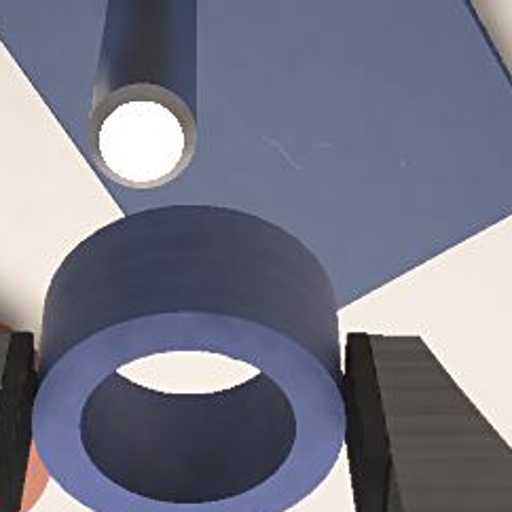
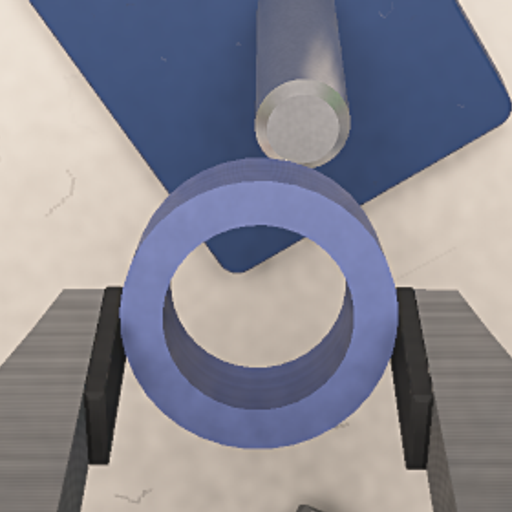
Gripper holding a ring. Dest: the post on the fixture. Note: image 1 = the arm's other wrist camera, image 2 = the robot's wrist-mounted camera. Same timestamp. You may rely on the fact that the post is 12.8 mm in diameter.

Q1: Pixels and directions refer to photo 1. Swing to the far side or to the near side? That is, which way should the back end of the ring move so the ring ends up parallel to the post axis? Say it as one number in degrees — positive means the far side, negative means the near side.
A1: -14
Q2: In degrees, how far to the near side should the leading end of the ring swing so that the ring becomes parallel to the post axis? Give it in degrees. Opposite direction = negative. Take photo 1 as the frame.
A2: -14
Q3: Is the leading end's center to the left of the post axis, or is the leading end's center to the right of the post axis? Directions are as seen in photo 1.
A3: right
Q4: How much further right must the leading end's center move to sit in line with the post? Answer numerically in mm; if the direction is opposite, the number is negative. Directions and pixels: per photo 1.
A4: -5.8
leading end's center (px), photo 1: [188, 321]
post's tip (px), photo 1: [141, 141]
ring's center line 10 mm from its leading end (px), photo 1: [187, 395]
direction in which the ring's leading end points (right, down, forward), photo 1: [0.07, -0.74, 0.67]
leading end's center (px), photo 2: [257, 284]
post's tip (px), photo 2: [302, 129]
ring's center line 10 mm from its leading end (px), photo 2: [257, 308]
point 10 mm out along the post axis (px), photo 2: [304, 158]
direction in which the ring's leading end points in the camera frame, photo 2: [0.09, -0.35, 0.93]
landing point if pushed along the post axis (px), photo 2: [259, 128]
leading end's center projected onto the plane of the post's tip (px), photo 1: [191, 142]
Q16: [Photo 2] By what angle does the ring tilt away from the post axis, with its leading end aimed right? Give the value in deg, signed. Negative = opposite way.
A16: -1
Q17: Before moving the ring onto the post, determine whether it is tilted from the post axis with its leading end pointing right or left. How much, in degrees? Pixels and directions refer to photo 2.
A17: 1 degree left
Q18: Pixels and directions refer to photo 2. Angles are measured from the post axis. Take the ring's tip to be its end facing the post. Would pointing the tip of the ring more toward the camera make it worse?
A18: No
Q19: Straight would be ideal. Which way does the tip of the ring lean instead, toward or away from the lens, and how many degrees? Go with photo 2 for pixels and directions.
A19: Away from the lens, 14°
